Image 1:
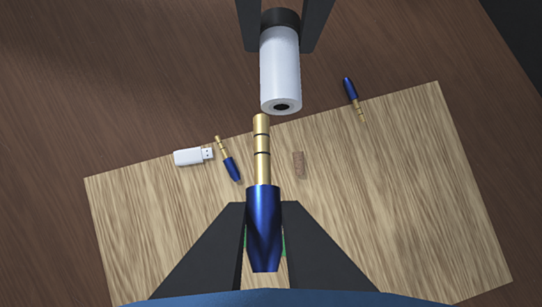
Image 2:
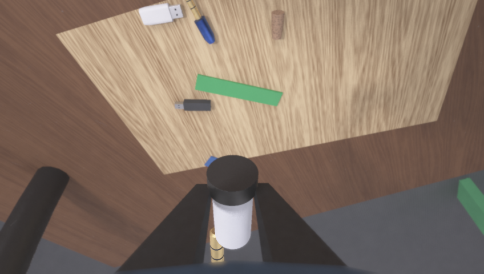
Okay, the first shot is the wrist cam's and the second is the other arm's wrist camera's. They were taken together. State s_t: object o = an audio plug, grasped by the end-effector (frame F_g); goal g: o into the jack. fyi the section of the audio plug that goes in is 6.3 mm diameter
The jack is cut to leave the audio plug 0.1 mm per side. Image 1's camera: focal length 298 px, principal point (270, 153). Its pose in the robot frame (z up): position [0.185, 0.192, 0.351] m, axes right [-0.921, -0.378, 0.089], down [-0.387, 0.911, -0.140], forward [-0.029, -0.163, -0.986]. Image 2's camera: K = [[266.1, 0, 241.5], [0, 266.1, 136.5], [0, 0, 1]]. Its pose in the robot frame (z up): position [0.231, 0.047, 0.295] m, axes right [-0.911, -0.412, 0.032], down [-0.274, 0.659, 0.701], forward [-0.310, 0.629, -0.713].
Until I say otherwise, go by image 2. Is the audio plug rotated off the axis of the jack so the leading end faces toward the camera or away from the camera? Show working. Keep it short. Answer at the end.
Leading end at (216, 230)
20 mm back along its center line: (217, 257)
If it were straight, that would be at (217, 253)
The difference has a component of 4.6 px toward the camera
At about 1.86 px/mm, that's 4.6 / 1.86 = 2.5 mm
Its tail end leans asin(2.5 / 20) = 7° that way, so its leading end points away from the camera
Final answer: Away
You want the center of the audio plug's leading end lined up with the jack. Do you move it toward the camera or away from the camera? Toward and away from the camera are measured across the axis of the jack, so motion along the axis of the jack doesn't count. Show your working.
Image 2: leading end at (216, 230), jack at (232, 232)
Image 1: leading end at (261, 116), jack at (281, 107)
Let g be the gap along the axis, d the offset away from image 2's camera, and s the offset to the right in image 2
s ≈ -7.7 mm
In image 2 it looks -0.9 mm out along the axis: 0.55 g - 0.84 d - 0.05 s = -0.9
In image 1 it looks 3.2 mm out along the axis: 0.91 g + 0.4 d + 0.08 s = 3.2
Solving: g = 2.7 mm, d = 3.3 mm
Final answer: Toward
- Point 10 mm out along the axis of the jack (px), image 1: (282, 131)
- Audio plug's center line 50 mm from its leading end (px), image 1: (264, 247)
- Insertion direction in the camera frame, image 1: [-0.03, -0.96, 0.26]
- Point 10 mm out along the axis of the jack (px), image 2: (233, 244)
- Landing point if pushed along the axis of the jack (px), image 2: (216, 227)
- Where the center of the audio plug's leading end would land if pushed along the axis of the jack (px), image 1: (261, 109)
